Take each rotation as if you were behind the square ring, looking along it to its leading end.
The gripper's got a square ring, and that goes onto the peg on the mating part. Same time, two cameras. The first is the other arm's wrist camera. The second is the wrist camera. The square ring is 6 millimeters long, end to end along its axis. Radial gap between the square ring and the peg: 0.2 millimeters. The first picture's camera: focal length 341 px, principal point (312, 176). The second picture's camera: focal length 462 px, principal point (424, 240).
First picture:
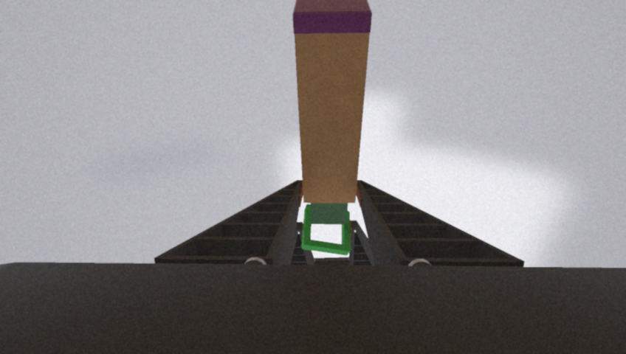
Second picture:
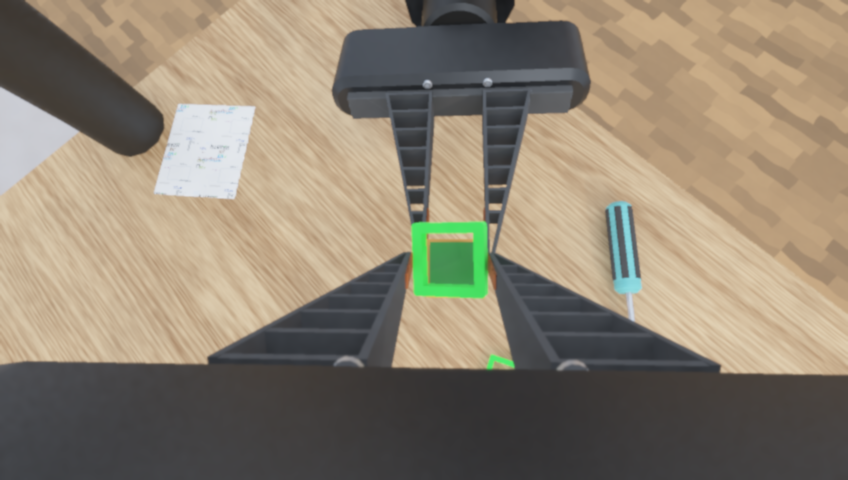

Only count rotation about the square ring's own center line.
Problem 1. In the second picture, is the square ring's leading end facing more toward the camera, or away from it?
away
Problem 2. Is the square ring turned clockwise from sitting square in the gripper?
no
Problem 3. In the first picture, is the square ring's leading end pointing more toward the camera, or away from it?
toward
